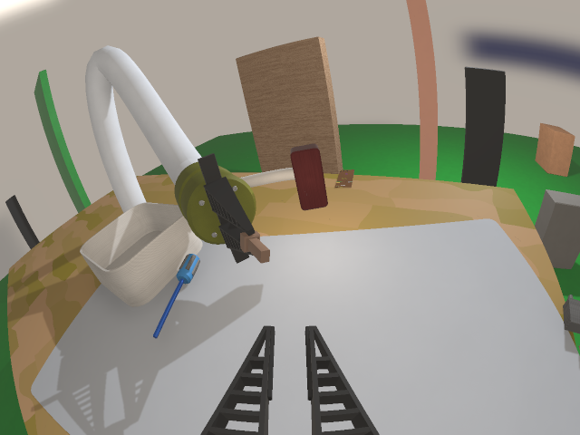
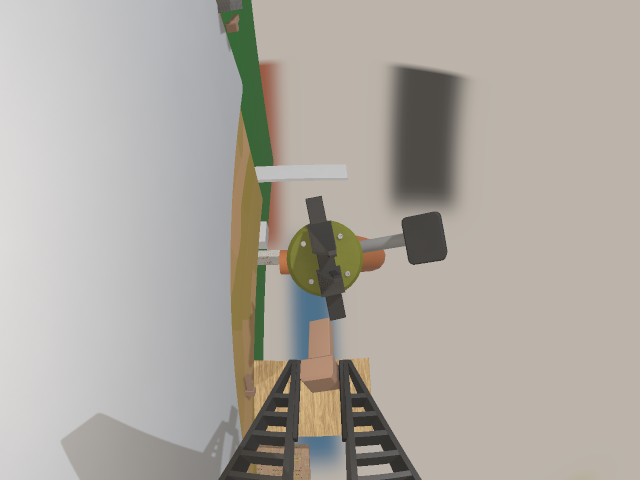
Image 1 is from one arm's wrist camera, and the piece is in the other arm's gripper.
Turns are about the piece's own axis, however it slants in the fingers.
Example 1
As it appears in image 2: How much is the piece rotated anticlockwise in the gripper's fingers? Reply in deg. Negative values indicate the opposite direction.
18
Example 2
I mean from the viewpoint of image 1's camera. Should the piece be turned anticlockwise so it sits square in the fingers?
Yes
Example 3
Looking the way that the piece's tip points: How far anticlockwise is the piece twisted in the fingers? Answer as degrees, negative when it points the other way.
18
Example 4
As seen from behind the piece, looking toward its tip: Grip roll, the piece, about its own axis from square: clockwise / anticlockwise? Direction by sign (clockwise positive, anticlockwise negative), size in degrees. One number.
-18
